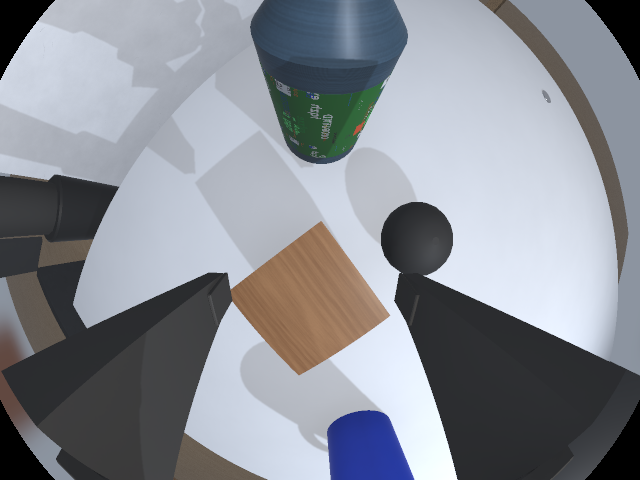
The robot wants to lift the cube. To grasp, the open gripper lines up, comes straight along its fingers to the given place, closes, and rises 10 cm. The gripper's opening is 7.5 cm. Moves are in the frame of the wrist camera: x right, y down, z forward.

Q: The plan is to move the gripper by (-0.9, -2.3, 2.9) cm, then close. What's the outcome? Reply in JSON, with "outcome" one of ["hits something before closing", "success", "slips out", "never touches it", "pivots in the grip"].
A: {"outcome": "slips out"}

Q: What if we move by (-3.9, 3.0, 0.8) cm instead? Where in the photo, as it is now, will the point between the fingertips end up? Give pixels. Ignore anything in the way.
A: (238, 338)

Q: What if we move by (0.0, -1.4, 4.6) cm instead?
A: (315, 251)

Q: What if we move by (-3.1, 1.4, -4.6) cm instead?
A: (198, 366)

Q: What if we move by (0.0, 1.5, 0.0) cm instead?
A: (313, 322)

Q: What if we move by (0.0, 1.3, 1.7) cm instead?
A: (314, 306)

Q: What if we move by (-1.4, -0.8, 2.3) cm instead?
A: (287, 265)

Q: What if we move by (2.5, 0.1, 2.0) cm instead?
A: (362, 281)

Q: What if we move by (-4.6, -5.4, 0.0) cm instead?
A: (216, 169)
